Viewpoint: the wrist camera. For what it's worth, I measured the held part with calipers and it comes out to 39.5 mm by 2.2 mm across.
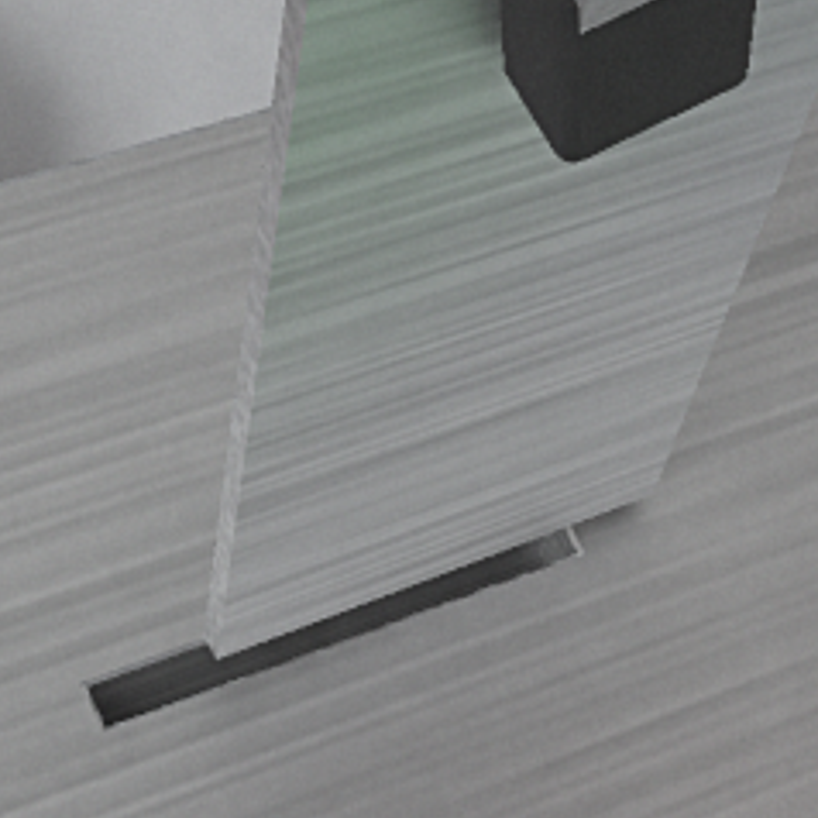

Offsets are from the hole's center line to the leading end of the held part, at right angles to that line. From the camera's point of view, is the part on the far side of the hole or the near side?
The far side
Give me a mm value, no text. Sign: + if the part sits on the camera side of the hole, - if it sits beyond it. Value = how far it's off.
-5.6
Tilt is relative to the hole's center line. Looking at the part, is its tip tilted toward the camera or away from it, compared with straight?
toward
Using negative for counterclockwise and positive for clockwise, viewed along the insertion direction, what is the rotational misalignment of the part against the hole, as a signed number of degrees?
-1.9°
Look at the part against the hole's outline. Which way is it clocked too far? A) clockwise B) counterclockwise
B
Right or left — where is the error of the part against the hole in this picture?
Right
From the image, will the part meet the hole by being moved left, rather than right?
Yes
